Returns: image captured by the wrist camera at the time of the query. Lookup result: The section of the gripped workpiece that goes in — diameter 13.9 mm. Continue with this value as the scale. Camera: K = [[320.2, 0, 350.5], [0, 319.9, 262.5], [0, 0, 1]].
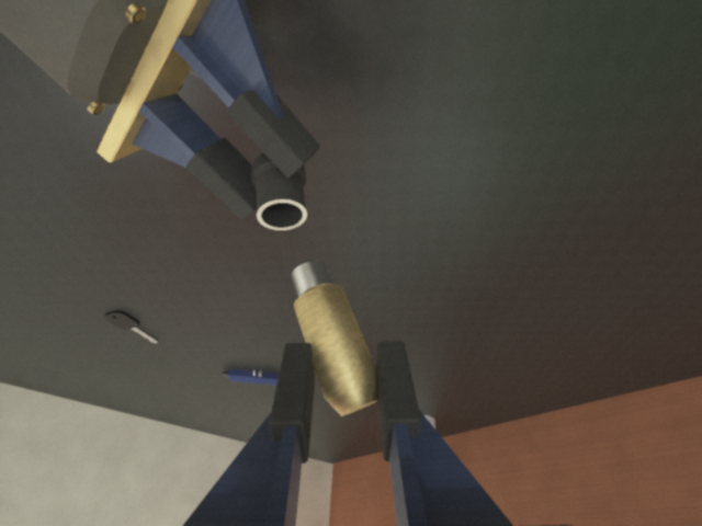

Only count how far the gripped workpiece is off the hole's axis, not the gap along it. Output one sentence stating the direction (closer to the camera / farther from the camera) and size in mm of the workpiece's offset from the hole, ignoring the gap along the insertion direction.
The workpiece is 15.6 mm farther from the camera.
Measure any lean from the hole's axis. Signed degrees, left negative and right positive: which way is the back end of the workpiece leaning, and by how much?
+12°
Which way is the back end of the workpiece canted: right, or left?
It's canted right.
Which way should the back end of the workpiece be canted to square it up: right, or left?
It should be canted left.
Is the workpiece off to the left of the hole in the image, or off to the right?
It's off to the right.
